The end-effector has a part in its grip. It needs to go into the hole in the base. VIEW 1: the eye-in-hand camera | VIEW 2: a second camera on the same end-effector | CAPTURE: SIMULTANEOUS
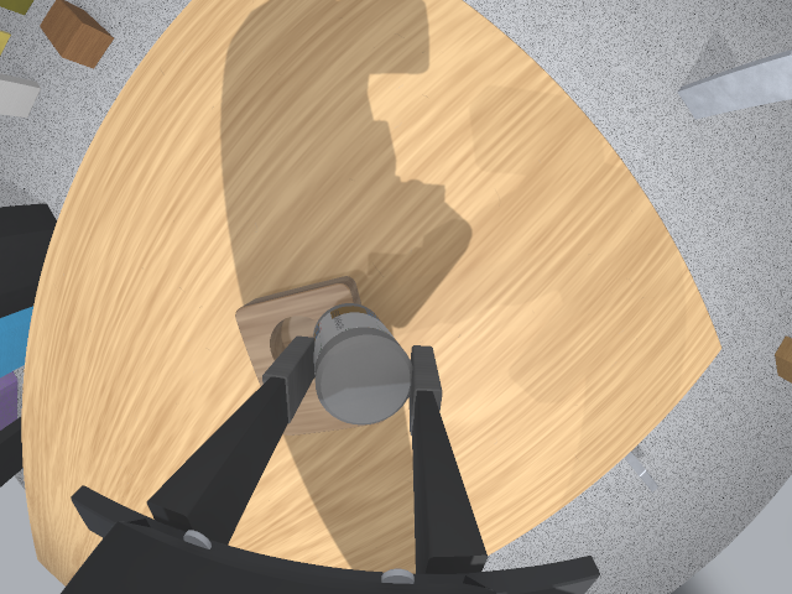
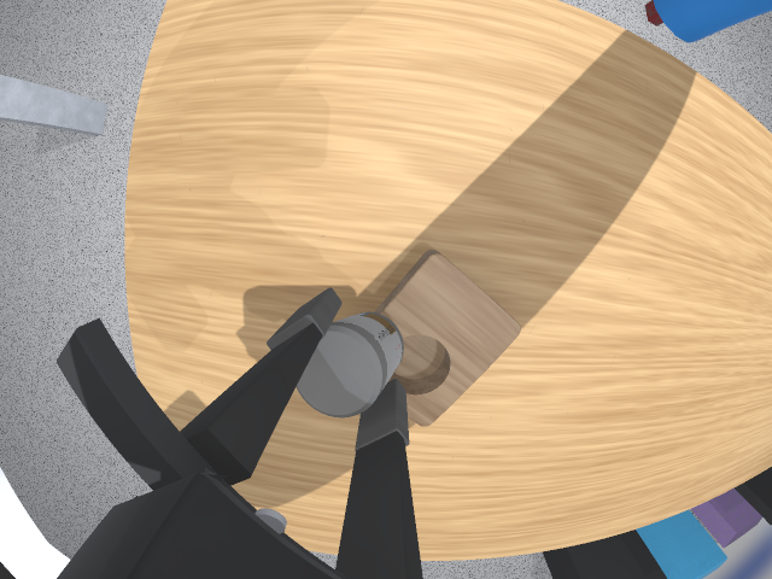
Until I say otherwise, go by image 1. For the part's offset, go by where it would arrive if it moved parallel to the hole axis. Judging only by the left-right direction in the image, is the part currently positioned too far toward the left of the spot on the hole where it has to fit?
No
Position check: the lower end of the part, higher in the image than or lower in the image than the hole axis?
higher
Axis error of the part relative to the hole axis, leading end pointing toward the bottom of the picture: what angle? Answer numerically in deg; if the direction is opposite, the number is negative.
+2
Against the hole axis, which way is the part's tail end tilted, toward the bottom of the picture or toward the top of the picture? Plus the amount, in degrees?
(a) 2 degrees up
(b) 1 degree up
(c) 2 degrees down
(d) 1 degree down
a
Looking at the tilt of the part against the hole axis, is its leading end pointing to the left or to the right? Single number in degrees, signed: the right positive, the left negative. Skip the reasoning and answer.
-15
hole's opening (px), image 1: [301, 348]
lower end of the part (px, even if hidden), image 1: [348, 337]
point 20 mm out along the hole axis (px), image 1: [291, 362]
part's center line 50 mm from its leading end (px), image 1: [362, 374]
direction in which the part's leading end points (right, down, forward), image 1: [-0.24, -0.19, 0.95]
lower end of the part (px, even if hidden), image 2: [370, 345]
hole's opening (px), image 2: [417, 366]
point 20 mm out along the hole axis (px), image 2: [420, 381]
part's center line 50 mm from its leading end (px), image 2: [340, 368]
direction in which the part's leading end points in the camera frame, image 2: [0.20, -0.03, 0.98]
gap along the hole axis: 9.7 mm
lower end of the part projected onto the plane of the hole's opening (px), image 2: [371, 339]
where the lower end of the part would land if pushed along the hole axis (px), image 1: [351, 331]
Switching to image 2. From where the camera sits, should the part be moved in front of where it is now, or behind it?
behind
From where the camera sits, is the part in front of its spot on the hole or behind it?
in front
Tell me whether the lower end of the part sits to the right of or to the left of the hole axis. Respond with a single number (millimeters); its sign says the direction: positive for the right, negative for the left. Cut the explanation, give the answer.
-26.7
